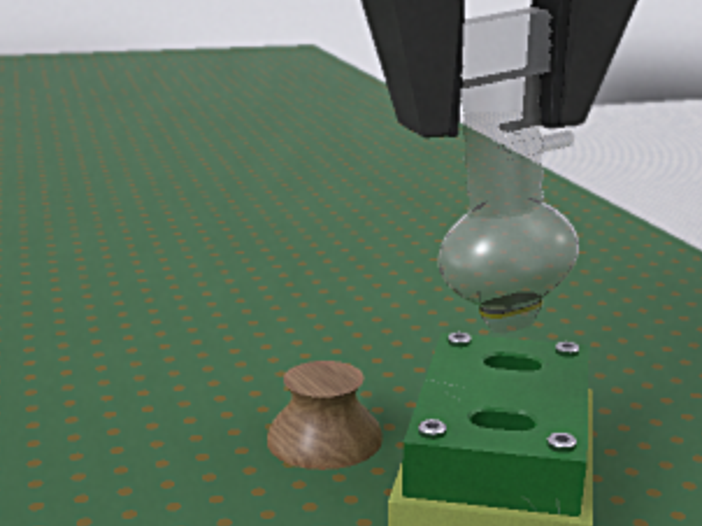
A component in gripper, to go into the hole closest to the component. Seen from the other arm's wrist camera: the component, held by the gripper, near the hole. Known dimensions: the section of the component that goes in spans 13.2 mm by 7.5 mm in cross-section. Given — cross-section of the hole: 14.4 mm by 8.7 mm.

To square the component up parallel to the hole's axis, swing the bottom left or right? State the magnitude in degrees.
6.5 degrees left
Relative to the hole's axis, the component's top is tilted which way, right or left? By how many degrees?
6.5 degrees left
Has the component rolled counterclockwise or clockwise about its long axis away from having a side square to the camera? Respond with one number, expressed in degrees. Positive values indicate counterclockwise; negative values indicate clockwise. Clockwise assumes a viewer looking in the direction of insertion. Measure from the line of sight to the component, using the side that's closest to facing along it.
26.7
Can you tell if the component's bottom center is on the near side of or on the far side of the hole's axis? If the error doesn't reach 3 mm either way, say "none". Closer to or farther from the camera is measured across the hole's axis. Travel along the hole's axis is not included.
Near side
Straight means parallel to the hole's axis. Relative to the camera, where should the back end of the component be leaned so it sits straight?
Away from the camera
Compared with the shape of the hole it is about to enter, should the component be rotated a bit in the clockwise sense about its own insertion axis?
Yes
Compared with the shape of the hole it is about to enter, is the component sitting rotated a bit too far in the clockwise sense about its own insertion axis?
No
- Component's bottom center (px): (511, 325)
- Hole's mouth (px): (502, 418)
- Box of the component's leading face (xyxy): [490, 317, 533, 333]
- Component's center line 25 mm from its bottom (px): (506, 206)
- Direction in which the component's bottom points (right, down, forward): [0.10, 0.85, 0.51]
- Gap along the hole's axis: 26.3 mm
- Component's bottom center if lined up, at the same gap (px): (511, 309)
